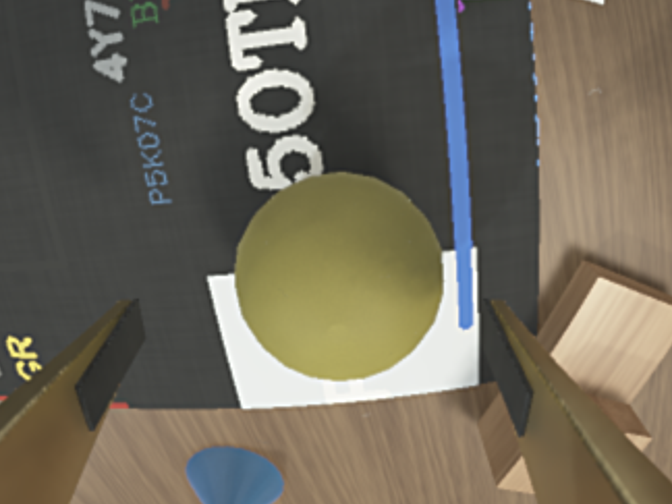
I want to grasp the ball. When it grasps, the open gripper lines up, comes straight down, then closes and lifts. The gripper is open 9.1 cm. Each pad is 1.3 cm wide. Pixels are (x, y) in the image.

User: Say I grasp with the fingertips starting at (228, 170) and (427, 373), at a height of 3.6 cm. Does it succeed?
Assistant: Yes
